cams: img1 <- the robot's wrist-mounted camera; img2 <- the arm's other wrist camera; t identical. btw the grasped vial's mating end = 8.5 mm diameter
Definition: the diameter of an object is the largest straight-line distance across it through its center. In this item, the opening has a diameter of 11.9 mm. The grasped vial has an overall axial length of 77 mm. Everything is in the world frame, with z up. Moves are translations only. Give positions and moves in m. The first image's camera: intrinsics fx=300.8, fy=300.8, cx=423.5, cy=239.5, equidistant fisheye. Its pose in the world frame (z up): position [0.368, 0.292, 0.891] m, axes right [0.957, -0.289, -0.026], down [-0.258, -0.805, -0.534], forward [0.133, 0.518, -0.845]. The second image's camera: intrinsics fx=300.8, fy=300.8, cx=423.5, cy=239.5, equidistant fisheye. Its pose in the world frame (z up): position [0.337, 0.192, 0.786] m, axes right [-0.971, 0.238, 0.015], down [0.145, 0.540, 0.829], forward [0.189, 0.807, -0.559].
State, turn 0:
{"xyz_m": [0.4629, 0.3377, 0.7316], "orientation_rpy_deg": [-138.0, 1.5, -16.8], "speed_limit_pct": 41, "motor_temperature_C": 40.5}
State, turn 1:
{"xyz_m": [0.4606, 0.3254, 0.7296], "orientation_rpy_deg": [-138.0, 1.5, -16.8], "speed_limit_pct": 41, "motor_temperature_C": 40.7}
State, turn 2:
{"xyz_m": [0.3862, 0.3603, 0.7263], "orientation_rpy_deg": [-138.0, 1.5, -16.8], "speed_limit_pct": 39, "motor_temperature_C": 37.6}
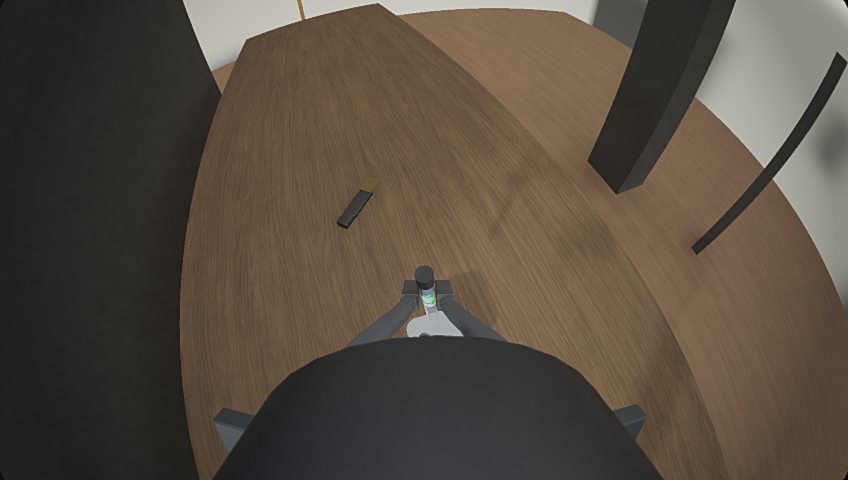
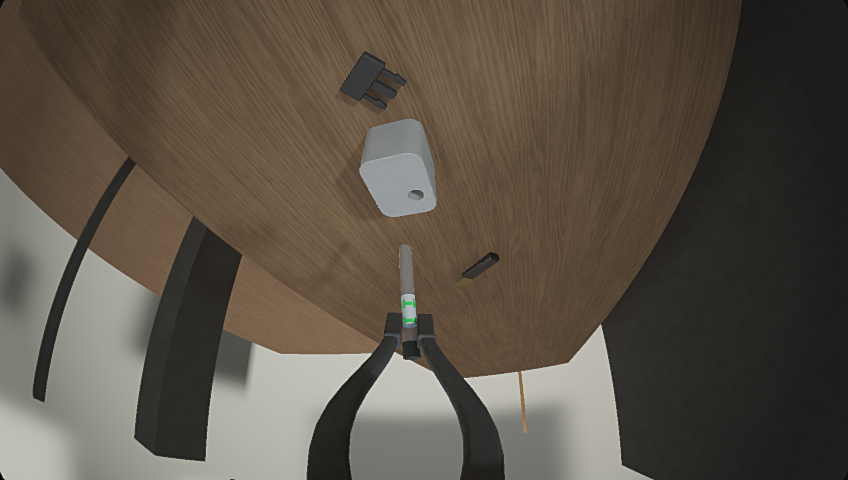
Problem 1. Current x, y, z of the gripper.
[0.3862, 0.3603, 0.7263]

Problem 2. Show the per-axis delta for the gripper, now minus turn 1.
[-0.0744, 0.0349, -0.0033]

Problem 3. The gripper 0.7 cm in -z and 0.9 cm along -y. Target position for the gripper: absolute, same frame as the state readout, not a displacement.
[0.3862, 0.3513, 0.7193]
